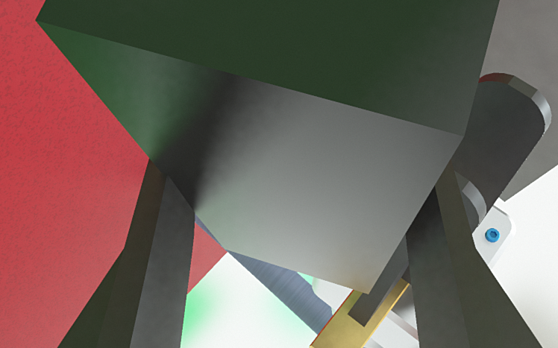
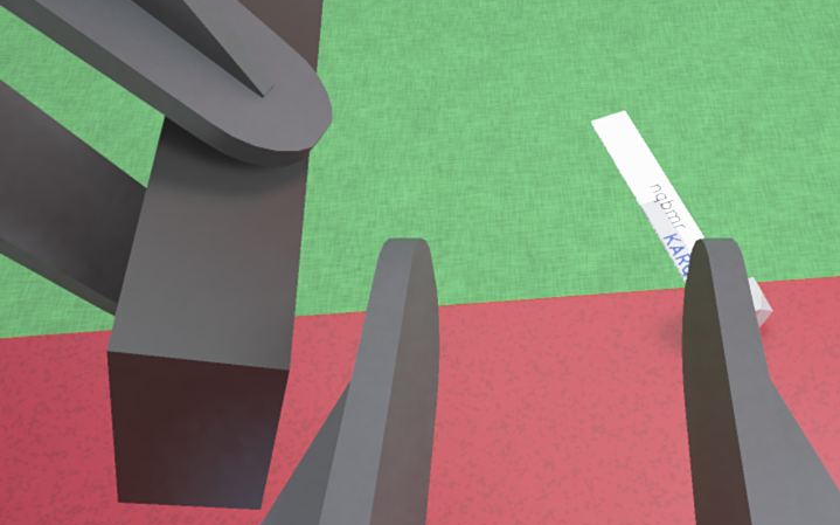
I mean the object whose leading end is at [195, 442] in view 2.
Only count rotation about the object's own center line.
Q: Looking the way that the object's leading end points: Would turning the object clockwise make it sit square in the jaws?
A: No
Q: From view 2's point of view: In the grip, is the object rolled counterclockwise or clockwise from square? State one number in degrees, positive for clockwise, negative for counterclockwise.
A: -18
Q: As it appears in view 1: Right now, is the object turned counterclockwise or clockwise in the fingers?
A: Clockwise
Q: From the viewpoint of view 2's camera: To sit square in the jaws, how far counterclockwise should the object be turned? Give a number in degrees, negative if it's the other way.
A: -18
